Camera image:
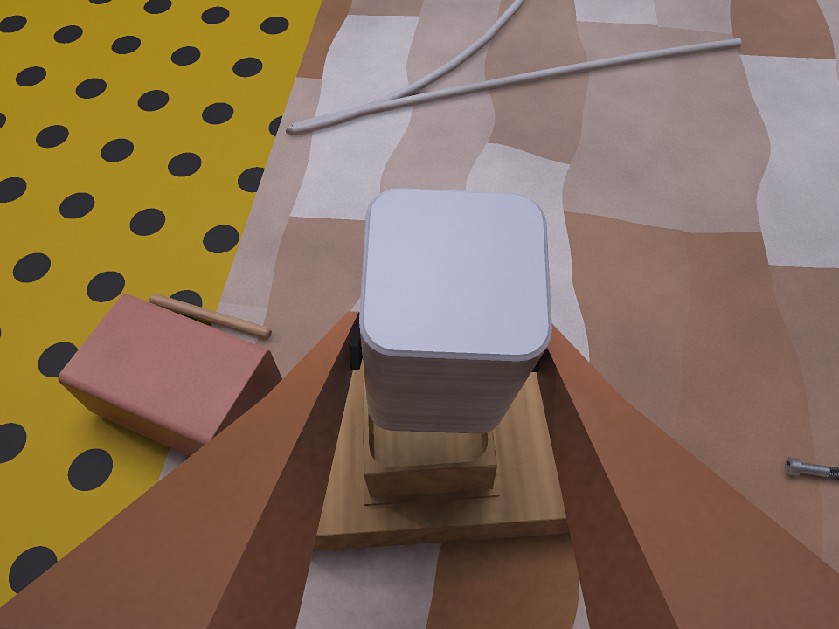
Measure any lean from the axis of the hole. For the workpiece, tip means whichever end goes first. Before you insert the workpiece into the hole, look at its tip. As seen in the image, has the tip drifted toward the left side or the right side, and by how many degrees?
The left side, 3.9 degrees

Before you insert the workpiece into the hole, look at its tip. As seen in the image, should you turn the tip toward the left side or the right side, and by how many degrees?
The right side, 3.9 degrees

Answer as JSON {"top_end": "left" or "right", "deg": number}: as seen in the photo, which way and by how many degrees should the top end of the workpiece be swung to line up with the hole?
{"top_end": "left", "deg": 3.9}

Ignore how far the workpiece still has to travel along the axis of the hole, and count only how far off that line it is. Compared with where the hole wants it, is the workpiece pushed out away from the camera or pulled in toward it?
Pulled in

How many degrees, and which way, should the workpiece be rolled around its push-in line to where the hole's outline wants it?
4.9° counterclockwise.

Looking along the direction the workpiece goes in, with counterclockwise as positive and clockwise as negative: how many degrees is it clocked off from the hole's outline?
-4.9°

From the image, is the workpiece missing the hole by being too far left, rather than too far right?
No

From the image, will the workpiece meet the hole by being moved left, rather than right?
Yes

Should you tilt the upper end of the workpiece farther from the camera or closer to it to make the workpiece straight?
farther

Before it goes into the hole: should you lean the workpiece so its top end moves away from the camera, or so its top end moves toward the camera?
away
